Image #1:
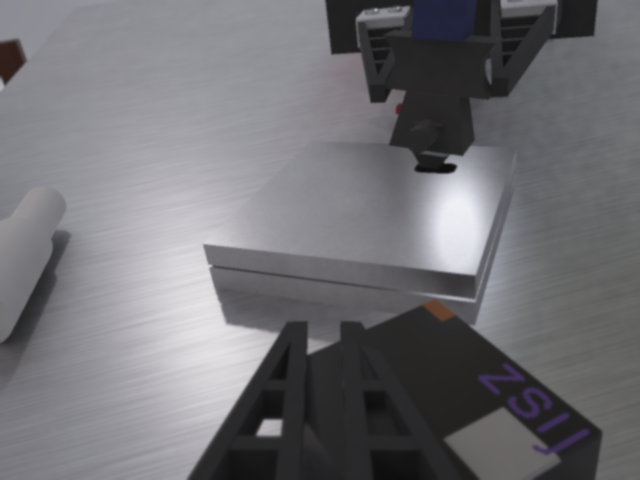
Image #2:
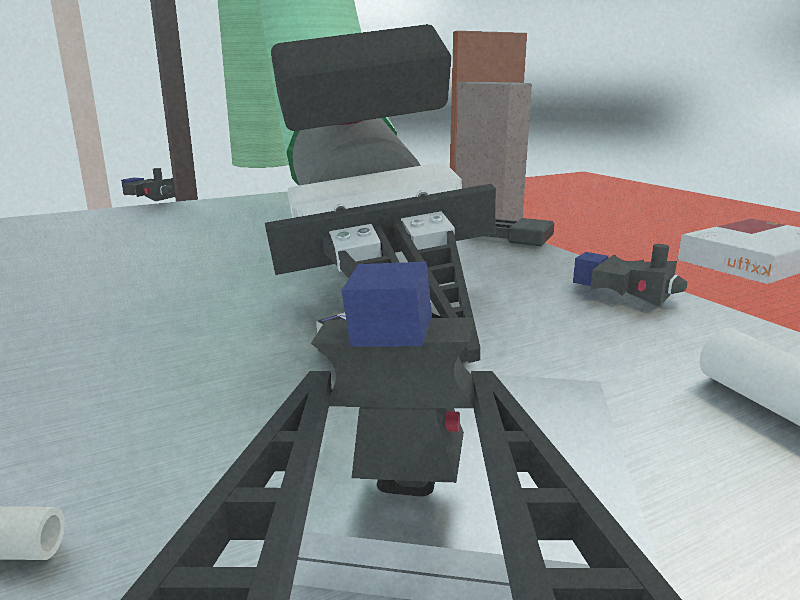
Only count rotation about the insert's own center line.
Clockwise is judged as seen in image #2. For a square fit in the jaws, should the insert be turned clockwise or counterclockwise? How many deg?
10.7 degrees counterclockwise

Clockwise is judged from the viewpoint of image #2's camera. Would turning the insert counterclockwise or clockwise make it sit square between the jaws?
Counterclockwise

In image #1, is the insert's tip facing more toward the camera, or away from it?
Away
